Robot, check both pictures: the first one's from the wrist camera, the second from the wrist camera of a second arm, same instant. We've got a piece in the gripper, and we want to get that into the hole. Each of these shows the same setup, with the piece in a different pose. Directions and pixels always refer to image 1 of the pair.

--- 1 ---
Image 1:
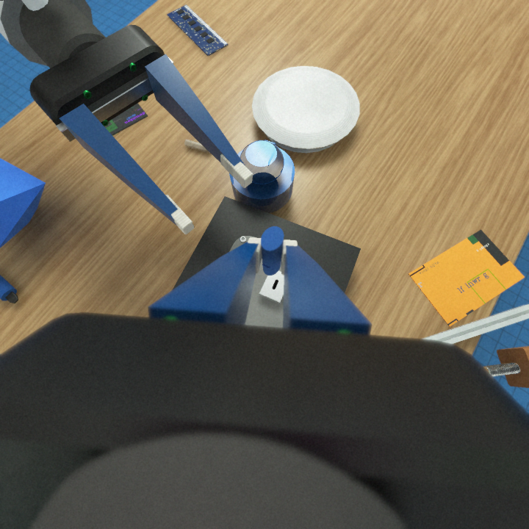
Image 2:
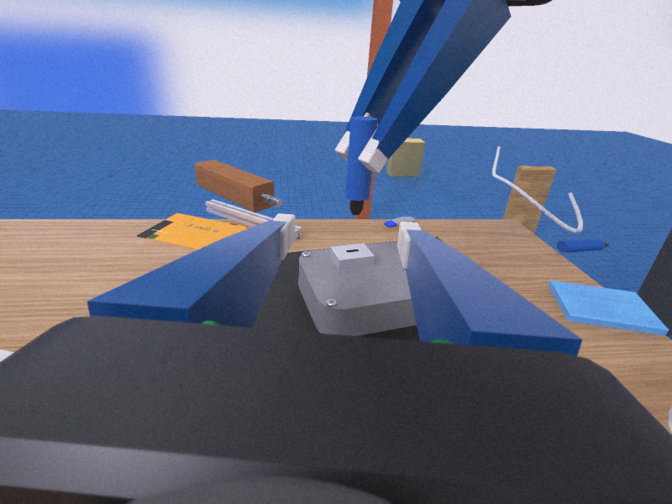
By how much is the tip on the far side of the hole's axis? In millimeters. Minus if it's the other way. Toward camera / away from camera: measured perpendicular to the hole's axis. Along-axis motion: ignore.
+2
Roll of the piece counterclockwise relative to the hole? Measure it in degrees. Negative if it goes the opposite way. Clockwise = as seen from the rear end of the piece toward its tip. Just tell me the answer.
-4

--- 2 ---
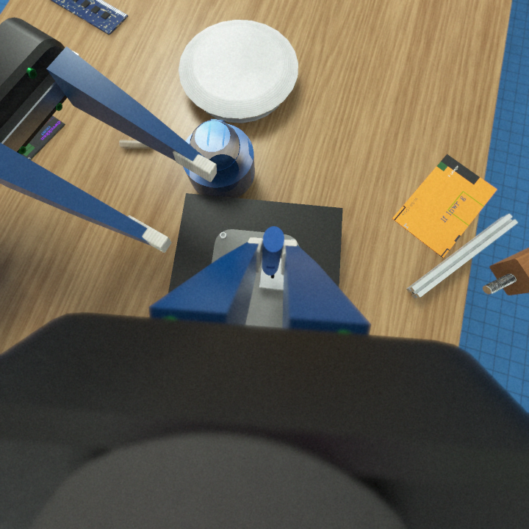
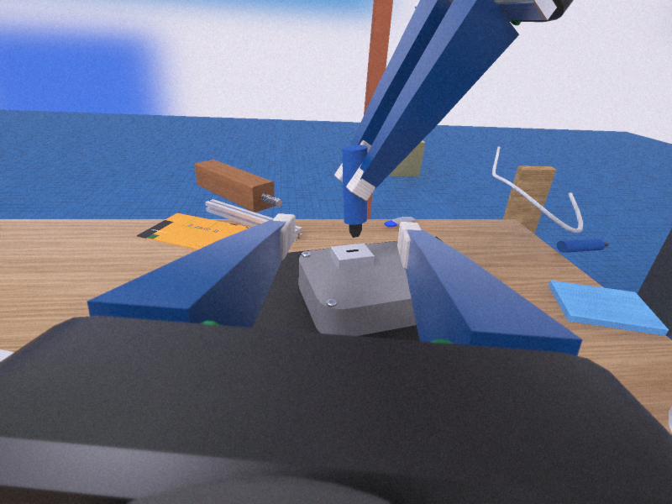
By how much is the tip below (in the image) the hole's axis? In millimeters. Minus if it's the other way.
0
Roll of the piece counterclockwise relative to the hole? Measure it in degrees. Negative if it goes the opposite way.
+1

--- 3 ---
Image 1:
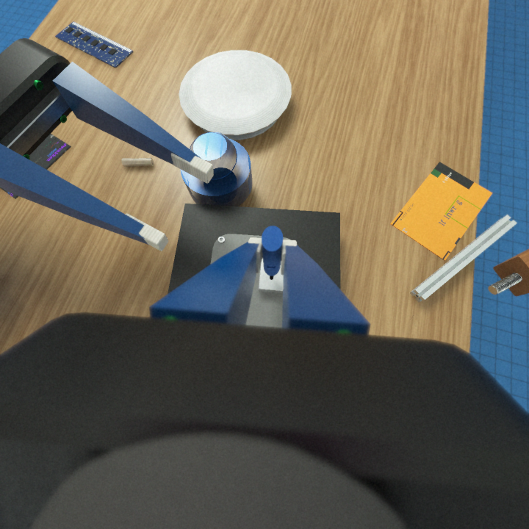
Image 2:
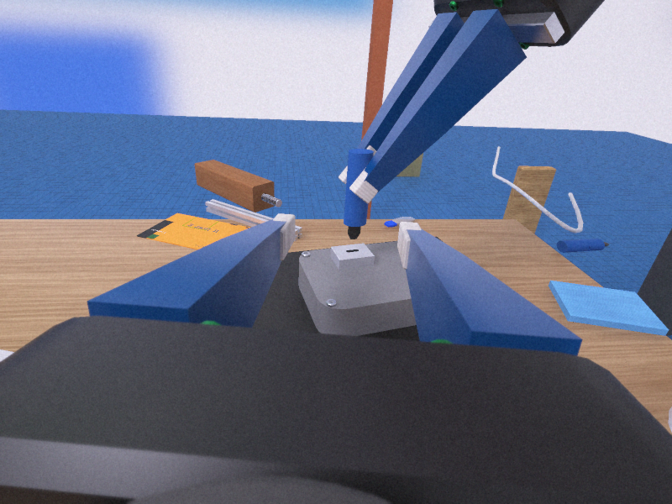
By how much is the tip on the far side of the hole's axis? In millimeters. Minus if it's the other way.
0
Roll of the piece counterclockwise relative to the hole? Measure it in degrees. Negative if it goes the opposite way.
0

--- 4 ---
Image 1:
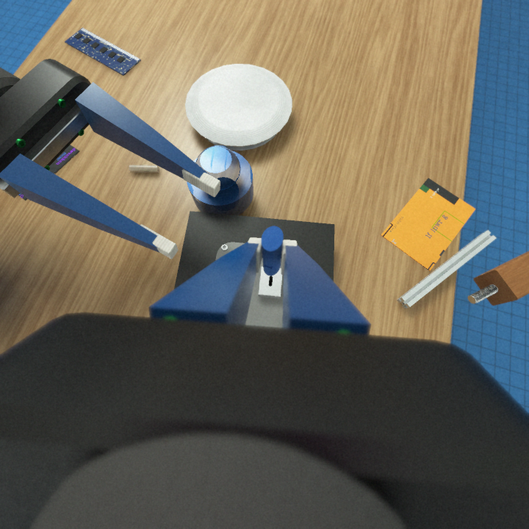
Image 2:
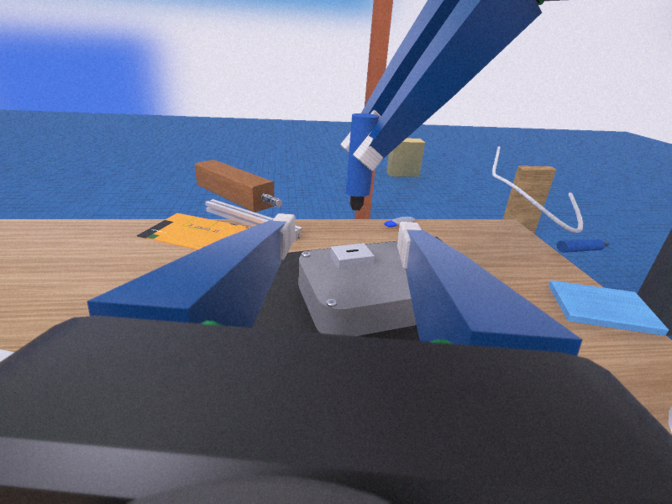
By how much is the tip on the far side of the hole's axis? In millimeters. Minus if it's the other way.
0
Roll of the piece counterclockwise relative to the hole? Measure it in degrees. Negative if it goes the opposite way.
-13

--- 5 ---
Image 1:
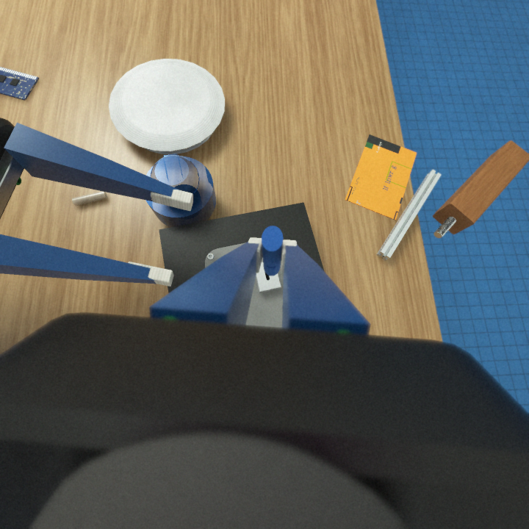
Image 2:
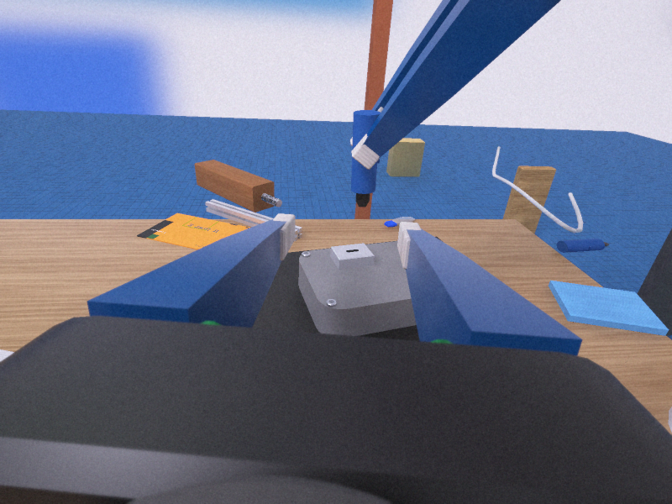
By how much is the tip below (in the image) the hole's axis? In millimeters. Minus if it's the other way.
+4
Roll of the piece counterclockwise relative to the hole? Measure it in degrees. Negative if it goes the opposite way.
-18

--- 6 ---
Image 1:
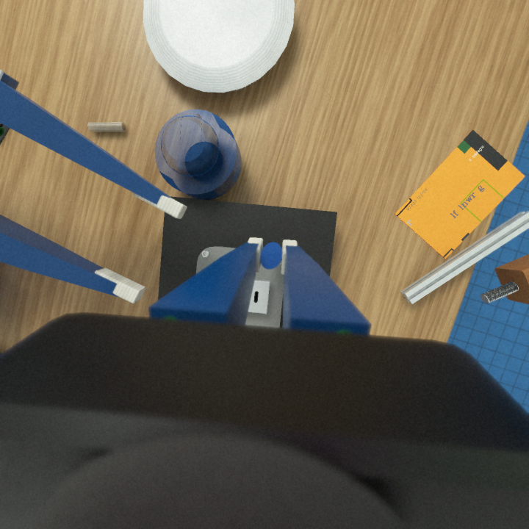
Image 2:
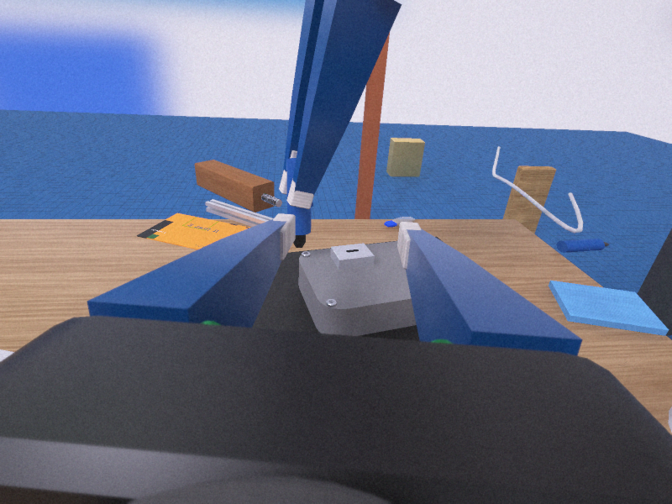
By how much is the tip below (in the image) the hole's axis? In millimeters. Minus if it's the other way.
-29
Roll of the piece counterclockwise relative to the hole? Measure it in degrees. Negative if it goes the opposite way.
-15
